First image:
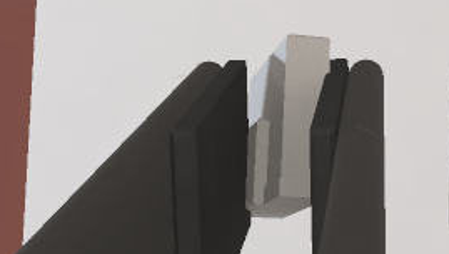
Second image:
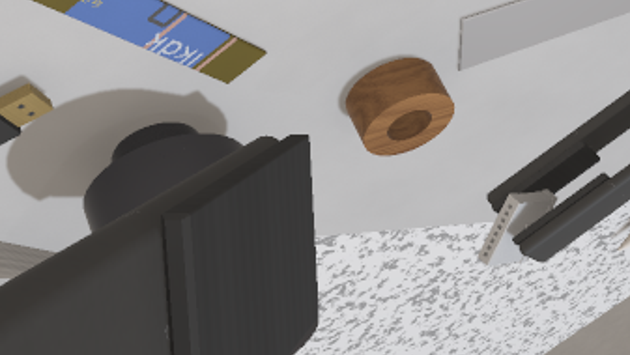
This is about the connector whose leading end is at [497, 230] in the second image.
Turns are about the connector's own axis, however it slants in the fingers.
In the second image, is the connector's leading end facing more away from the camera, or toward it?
toward
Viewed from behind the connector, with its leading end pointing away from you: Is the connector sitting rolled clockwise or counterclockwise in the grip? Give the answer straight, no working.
clockwise
